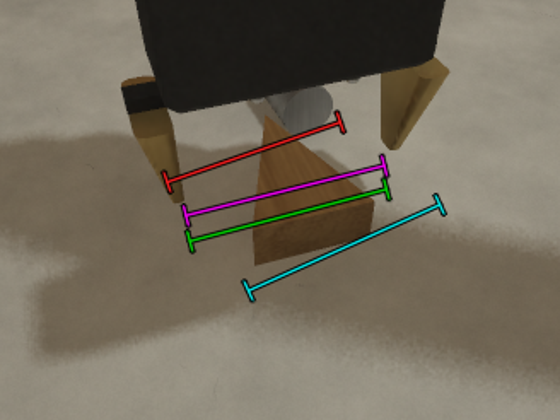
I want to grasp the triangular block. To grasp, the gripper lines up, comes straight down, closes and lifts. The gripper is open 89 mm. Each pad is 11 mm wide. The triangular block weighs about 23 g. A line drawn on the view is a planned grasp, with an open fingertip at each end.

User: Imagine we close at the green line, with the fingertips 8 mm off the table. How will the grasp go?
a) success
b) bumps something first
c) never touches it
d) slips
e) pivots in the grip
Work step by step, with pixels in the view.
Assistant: Open fingertips: [189, 241] and [386, 189]
Way in: clear.
The fingers overlap it by 14 mm from their tips.
Width at the pads: 43 mm
Once gripped, the pads press on it about 20° from head-on.
Weight: about 23 g
Center of mass: [296, 195], 7 mm horizontally from the middle of where it's gripped
The pads can hold that.
Answer: a
